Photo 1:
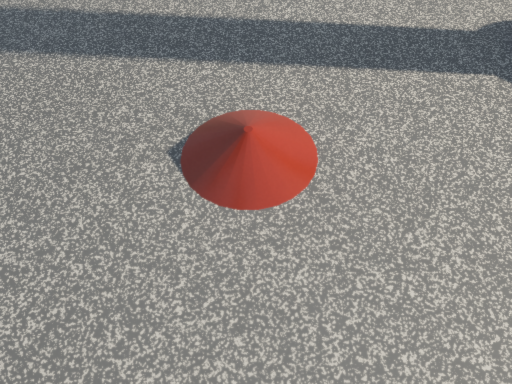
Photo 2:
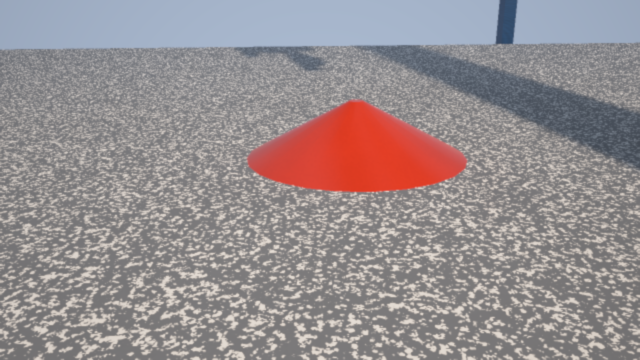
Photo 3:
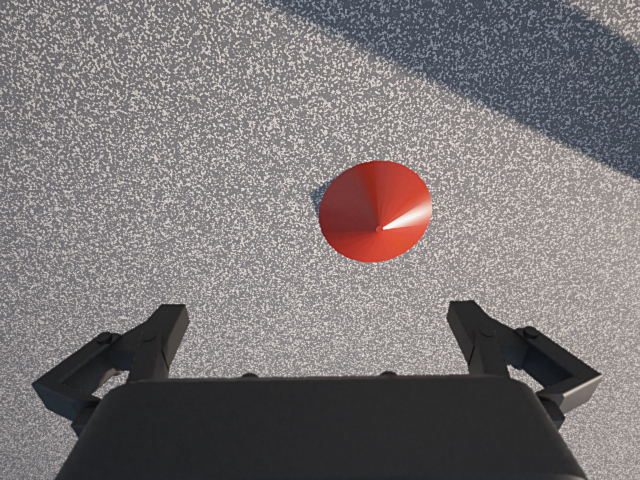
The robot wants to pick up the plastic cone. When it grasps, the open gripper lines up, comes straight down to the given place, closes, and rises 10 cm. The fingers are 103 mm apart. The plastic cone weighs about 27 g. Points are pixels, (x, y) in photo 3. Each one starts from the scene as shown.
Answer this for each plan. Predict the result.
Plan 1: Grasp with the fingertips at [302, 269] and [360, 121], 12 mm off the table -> The fingers miss it, and close on air.
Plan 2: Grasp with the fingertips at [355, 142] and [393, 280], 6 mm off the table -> It slips out of the fingers as they lift.
